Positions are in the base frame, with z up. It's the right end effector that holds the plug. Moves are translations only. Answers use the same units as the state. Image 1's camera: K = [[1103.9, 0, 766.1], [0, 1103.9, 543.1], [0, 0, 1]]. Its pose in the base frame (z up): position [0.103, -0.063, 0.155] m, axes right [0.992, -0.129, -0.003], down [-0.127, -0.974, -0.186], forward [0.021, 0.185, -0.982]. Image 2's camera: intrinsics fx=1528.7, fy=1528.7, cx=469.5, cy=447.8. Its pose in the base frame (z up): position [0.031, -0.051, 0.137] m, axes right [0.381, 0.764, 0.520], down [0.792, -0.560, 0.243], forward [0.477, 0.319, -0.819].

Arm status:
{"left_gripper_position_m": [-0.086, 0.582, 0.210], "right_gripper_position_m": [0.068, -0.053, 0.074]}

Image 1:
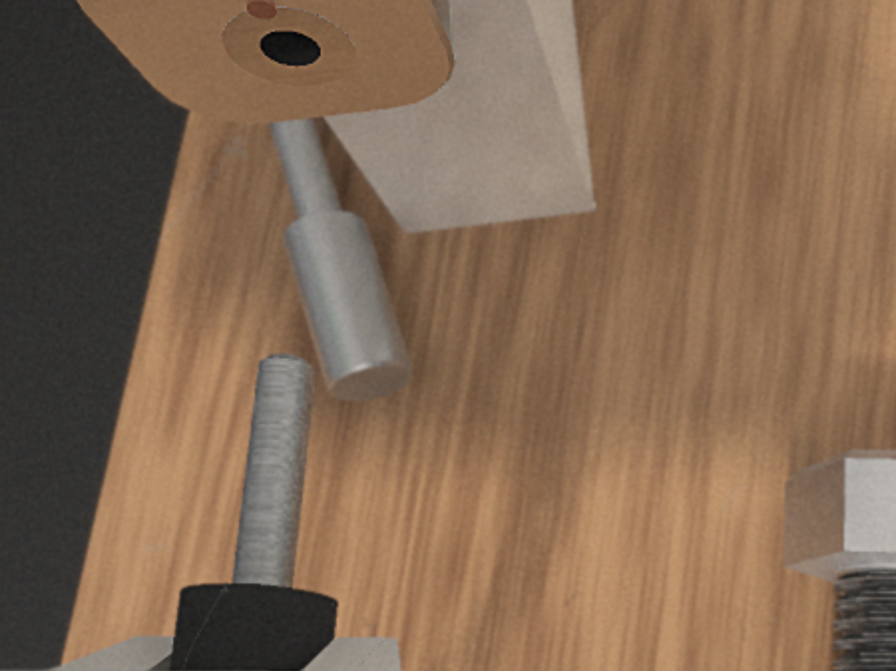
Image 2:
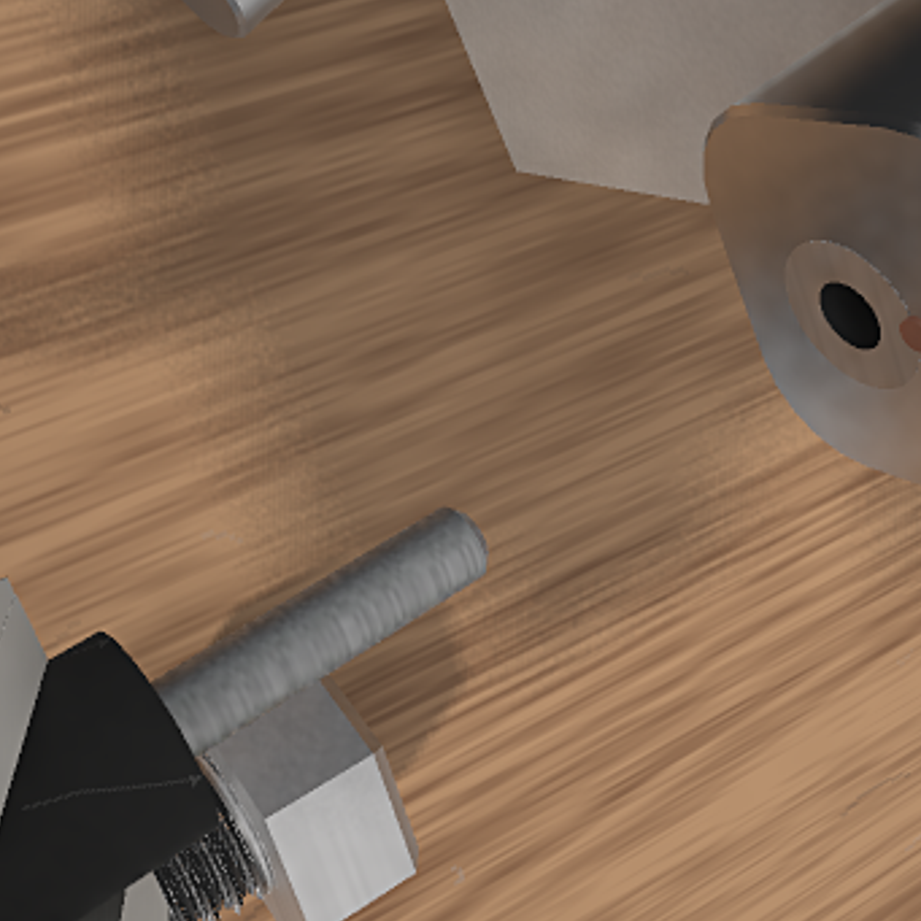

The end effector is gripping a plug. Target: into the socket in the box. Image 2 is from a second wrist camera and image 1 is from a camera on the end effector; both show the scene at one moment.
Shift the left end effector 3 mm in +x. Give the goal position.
[-0.083, 0.582, 0.210]
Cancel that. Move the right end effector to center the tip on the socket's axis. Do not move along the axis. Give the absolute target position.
[0.070, -0.053, 0.076]
